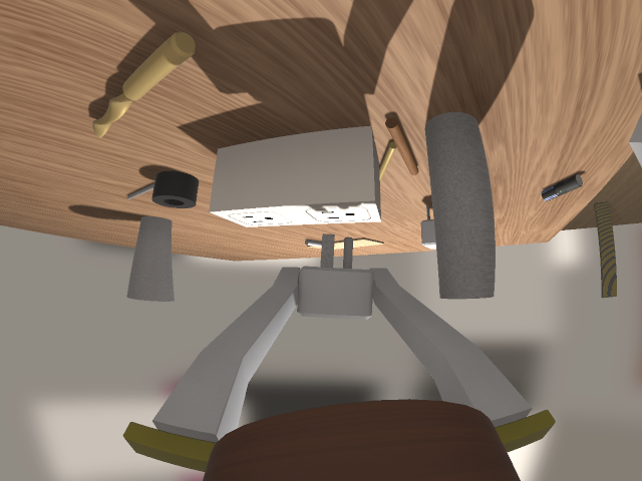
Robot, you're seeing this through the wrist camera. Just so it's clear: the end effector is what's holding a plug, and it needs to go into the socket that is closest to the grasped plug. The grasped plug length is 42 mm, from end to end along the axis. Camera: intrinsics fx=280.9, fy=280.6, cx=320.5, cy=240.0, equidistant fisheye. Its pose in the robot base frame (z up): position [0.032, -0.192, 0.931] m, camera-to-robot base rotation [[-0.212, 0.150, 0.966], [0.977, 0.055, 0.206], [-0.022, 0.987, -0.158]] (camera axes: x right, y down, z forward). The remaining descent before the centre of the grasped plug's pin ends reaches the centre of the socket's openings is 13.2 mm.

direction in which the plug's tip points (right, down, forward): [0.06, -0.98, 0.18]
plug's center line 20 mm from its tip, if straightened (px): (337, 275)
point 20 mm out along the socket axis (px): (339, 250)
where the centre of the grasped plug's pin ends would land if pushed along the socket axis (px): (338, 213)

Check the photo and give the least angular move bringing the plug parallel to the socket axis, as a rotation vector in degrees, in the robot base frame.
[-2, 1, 0]

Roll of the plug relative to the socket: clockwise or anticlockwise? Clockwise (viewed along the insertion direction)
clockwise

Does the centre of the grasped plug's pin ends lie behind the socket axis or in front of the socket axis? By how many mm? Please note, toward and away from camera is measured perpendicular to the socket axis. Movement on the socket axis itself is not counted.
Hard to tell from this view: somewhere between 7.0 mm in front and 3.0 mm behind. A closer look or another angle would help.
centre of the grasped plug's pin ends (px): (337, 237)

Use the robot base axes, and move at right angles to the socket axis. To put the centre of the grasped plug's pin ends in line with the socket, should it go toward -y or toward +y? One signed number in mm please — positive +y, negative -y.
1.8
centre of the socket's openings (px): (339, 214)

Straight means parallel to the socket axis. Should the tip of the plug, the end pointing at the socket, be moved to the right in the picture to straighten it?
No

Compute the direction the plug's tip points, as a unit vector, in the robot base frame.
[0.01, 0.04, -1.00]
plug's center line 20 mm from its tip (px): (335, 274)
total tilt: 2°
